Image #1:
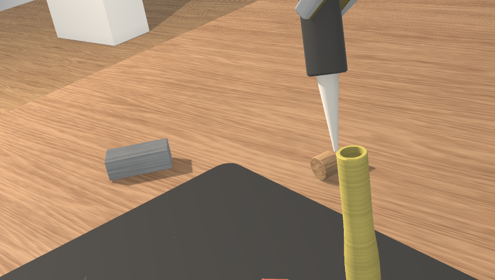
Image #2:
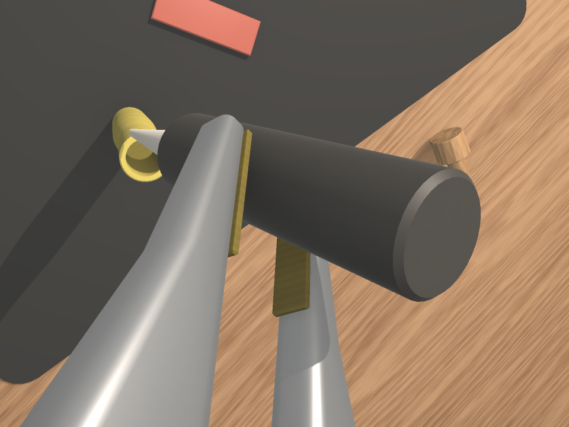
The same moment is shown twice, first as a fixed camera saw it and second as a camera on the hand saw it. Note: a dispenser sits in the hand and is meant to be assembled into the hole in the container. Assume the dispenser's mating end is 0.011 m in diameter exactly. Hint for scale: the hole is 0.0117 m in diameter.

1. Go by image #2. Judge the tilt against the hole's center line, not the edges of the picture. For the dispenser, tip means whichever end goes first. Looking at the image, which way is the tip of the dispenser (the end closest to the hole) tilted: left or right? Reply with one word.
left
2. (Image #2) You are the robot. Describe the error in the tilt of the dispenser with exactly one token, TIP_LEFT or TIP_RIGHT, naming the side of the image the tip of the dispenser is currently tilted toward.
TIP_LEFT
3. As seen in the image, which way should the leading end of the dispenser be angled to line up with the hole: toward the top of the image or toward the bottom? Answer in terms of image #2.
bottom
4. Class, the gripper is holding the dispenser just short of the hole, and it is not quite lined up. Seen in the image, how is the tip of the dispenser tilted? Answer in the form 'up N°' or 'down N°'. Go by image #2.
up 3°
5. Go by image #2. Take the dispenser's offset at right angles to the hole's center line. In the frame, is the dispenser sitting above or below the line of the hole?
Above
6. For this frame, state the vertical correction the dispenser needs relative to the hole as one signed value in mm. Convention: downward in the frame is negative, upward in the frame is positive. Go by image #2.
-8.4 mm
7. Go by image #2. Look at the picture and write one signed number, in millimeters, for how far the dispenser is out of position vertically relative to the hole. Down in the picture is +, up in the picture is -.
-8.4 mm
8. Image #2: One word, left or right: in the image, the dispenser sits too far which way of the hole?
left
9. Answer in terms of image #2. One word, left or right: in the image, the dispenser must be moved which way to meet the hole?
right
